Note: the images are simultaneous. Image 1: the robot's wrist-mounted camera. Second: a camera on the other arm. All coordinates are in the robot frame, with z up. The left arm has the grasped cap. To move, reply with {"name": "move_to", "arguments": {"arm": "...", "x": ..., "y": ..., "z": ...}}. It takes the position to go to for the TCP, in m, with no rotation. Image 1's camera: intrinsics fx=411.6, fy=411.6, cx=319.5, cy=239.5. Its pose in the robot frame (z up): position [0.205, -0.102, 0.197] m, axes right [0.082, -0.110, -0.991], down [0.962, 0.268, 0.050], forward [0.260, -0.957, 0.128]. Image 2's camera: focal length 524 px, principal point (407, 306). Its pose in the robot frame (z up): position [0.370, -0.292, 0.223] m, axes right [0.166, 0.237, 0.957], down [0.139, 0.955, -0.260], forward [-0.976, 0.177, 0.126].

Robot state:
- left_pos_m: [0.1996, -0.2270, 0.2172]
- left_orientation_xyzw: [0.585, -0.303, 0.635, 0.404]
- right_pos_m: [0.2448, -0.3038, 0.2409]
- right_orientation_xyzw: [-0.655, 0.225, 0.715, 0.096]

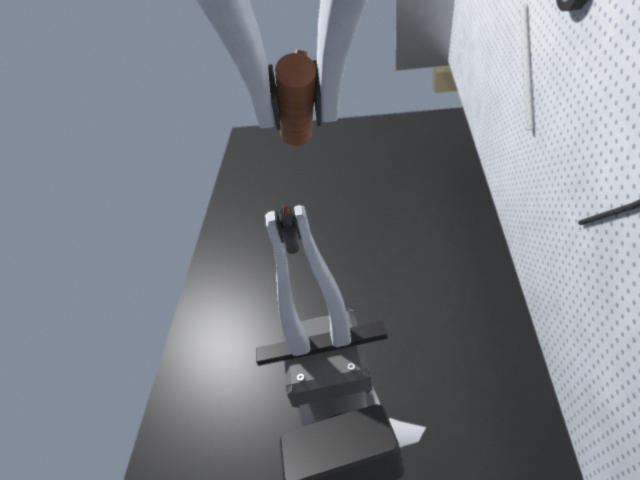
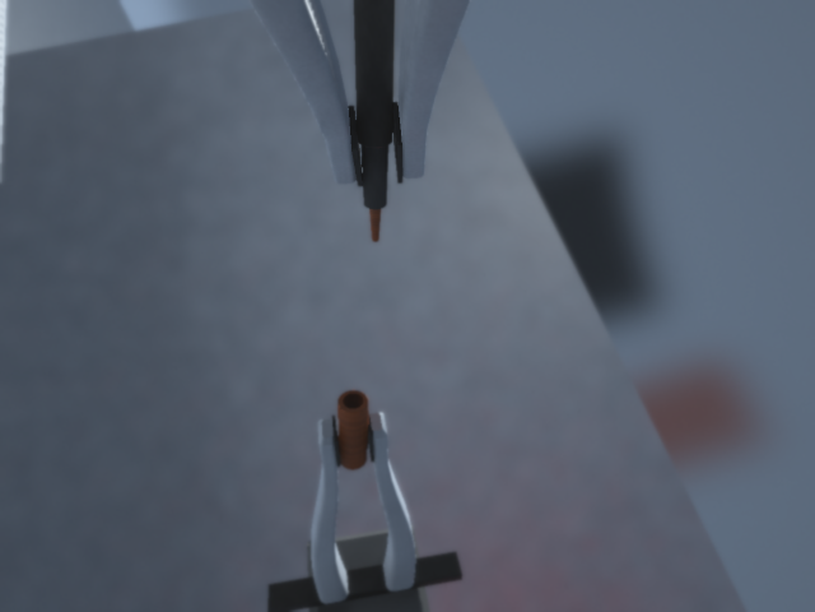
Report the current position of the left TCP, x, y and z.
[0.1996, -0.2270, 0.2172]

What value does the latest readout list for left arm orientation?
[0.585, -0.303, 0.635, 0.404]

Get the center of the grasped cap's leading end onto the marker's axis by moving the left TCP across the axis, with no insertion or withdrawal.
{"name": "move_to", "arguments": {"arm": "left", "x": 0.2015, "y": -0.2246, "z": 0.2241}}
